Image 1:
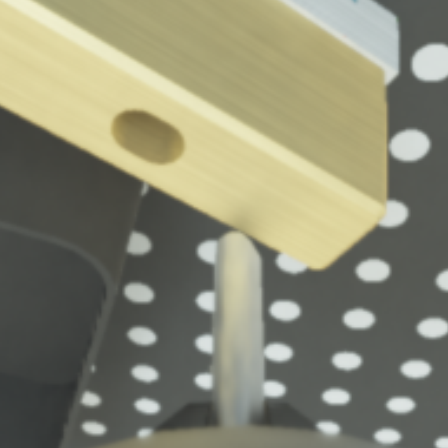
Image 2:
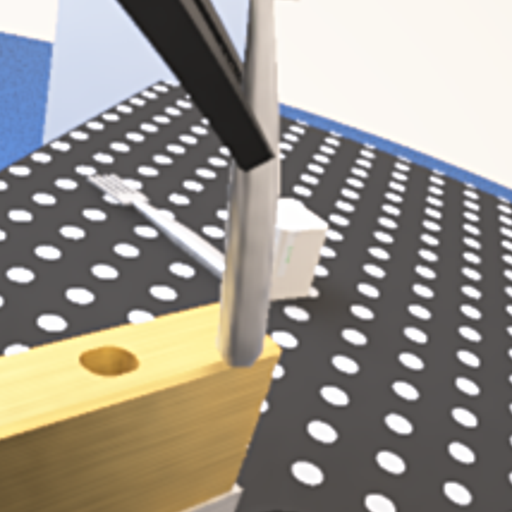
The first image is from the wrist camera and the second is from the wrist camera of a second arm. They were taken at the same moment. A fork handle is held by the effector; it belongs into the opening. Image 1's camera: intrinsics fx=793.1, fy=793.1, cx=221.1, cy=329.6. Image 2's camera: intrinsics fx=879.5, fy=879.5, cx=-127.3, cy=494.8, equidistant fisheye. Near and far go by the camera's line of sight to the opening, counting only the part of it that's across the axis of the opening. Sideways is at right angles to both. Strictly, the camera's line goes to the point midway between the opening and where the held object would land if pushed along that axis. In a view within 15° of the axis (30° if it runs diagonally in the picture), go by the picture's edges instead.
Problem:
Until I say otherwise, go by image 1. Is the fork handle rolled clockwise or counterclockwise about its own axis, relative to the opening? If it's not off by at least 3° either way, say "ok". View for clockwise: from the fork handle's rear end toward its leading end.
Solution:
Clockwise
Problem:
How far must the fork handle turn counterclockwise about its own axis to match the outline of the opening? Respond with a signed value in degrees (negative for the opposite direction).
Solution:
+29
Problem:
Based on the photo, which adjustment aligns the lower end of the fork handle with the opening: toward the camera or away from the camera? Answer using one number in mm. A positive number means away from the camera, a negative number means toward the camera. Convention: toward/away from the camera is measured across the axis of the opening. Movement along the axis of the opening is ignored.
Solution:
-25.3
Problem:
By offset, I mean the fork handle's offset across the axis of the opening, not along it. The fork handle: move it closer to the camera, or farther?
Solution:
Closer
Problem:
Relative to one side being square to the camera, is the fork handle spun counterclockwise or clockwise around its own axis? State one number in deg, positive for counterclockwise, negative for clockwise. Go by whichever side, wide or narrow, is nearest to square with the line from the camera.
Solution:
+28
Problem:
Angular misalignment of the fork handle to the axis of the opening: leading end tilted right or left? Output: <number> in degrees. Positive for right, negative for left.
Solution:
-4
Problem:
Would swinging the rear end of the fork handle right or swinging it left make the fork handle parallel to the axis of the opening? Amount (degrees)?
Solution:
Left, 4°
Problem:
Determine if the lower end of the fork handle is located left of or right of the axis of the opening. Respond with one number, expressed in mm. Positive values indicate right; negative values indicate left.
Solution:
+24.0
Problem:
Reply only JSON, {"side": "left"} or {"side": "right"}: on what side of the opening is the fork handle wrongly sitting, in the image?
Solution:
{"side": "right"}
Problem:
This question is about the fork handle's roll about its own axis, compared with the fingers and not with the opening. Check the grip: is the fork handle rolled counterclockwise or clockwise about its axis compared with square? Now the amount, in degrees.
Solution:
Counterclockwise, 28°
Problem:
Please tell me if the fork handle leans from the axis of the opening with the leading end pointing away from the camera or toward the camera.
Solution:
Away
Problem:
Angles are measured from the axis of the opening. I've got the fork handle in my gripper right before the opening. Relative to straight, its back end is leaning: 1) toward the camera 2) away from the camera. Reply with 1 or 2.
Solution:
1
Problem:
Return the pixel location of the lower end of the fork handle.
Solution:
(237, 244)
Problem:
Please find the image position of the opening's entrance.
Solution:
(148, 137)
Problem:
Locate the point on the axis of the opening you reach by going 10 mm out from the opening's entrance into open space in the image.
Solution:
(139, 170)
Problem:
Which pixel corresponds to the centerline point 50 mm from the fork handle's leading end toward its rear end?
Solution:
(238, 405)
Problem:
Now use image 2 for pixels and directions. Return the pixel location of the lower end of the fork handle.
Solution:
(238, 363)
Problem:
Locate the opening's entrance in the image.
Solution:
(109, 360)
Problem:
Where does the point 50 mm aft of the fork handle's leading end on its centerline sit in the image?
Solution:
(255, 170)
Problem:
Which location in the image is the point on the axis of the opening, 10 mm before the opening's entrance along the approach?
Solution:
(116, 326)
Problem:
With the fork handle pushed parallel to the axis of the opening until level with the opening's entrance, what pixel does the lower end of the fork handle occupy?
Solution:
(237, 366)
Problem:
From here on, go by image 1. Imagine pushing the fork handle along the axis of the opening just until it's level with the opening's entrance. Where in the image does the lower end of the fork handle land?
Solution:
(238, 241)
